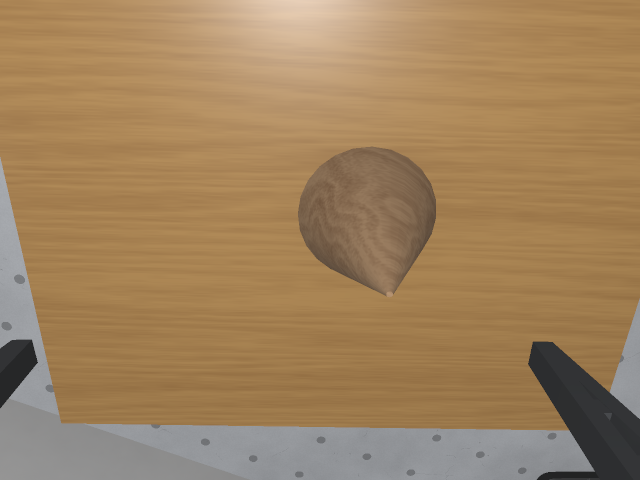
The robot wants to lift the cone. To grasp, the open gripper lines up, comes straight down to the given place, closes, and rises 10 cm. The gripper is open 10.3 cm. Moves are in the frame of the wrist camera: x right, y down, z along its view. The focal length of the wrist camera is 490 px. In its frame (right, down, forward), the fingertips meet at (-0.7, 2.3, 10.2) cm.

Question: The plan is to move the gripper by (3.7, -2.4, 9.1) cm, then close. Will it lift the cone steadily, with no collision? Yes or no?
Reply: No

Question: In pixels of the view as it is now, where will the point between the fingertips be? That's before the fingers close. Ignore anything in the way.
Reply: (396, 238)
